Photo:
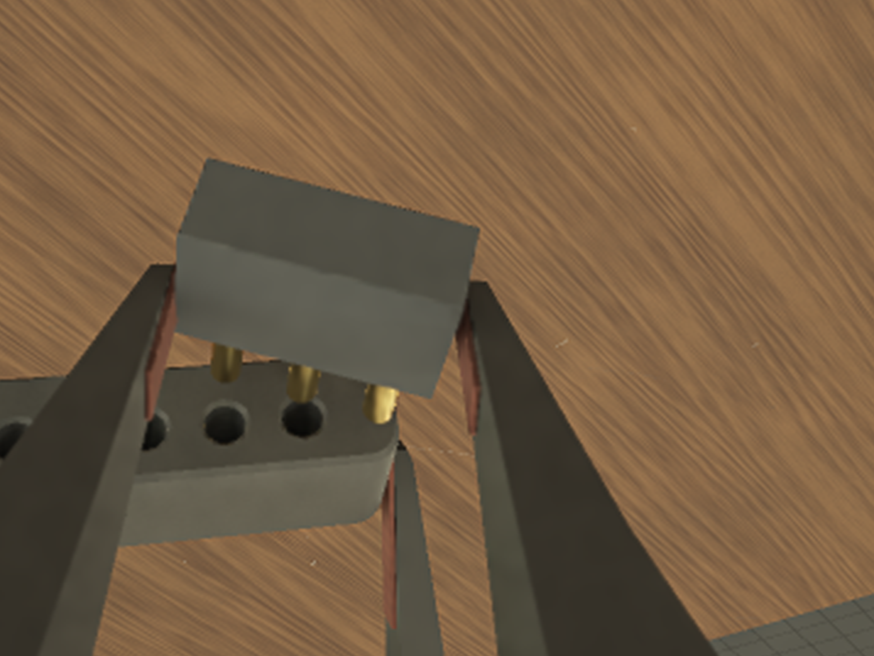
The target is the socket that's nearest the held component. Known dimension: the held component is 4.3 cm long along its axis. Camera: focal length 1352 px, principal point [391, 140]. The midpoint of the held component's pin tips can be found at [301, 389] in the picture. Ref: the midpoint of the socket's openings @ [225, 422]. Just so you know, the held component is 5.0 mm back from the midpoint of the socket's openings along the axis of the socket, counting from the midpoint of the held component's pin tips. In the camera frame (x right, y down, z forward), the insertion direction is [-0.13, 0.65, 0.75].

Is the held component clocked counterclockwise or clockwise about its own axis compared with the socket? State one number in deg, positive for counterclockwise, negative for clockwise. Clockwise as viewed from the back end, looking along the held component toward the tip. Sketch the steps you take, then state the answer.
Across its tip, its midline runs from [212, 365] to [391, 412]
Matched to the socket, that would run from [208, 396] to [392, 382]
So it's rolled about 21° clockwise
Final answer: -21
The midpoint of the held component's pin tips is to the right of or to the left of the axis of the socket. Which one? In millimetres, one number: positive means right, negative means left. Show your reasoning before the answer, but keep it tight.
Tip at [301, 389], socket at [225, 422]
Gap along the axis ≈ 5.0 mm
Pushed straight in, it lands at [298, 405]
Its miss has a component of 71.1 px right
Scale that way ≈ 6.5 px/mm
Offset = 71.1 / 6.5 = 10.9 mm
Final answer: +10.9
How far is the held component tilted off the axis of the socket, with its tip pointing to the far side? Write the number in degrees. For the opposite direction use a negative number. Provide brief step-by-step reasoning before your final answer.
If it were straight, the held component would be seen about 30° from end-on
It's seen about 28° from end-on
Its back end leans 30 - 28 = 2° to the near side, so its tip points to the far side
Final answer: +2
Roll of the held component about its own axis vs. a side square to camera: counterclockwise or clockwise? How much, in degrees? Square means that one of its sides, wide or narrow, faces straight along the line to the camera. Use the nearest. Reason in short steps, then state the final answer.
Across its tip, its midline runs from [212, 365] to [391, 412]
Square to the camera, that would run from [210, 372] to [392, 406]
So it's rolled about 4° clockwise
Final answer: Clockwise, 4°
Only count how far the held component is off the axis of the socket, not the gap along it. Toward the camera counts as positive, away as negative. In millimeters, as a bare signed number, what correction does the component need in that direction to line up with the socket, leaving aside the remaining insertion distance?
4.3
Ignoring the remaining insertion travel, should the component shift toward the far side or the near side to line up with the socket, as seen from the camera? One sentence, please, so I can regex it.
It should shift toward the near side.
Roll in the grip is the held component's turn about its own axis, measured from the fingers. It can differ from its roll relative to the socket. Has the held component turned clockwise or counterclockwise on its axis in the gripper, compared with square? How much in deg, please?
Clockwise, 11°
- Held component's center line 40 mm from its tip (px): [329, 245]
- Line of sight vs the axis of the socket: 29°
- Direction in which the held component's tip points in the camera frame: [-0.14, 0.61, 0.78]
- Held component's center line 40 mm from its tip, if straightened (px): [327, 233]
